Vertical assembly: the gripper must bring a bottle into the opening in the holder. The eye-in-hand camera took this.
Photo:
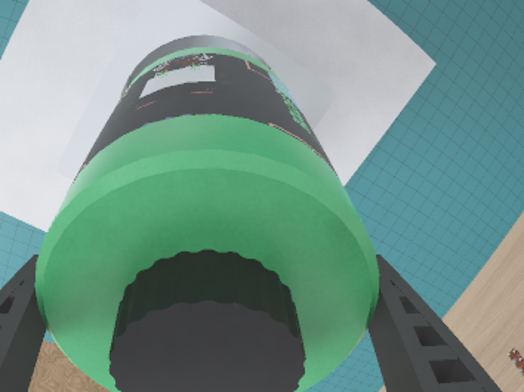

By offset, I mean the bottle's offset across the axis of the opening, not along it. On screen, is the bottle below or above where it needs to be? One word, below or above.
below

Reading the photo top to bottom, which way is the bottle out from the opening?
Toward the bottom

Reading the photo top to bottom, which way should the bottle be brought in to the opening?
Toward the top

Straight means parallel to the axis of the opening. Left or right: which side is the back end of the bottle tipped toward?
Left

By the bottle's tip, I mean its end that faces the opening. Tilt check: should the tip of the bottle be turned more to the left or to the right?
left

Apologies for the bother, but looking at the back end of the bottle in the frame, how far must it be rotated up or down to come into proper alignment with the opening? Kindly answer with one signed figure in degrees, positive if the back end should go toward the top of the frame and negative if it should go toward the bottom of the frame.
+7°

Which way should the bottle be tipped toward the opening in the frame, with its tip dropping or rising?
dropping
